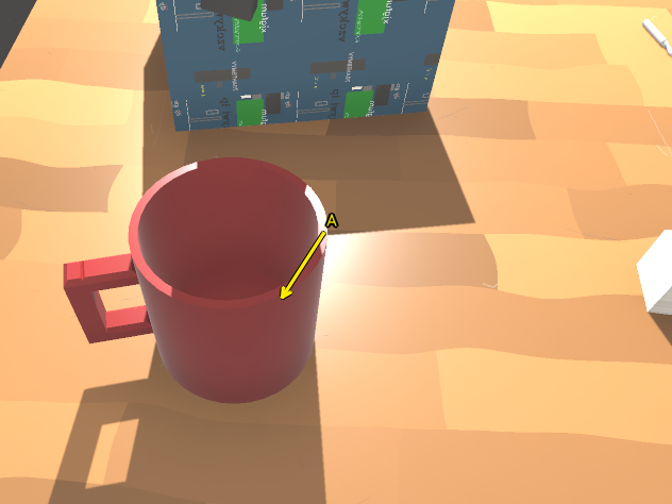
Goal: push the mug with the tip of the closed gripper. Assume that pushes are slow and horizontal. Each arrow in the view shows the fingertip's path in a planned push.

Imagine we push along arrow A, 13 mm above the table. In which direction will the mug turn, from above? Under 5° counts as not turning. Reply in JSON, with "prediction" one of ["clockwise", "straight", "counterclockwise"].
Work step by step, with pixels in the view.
The push goes from (323, 233) to (282, 297).
In the view, it goes mostly down.
The center of mass is at (219, 295). Projected to the push's height, it's at (221, 318).
The push's line passes right of the center of mass.
Pushing down, right of the center of mass, turns it clockwise.
Answer: {"prediction": "clockwise"}
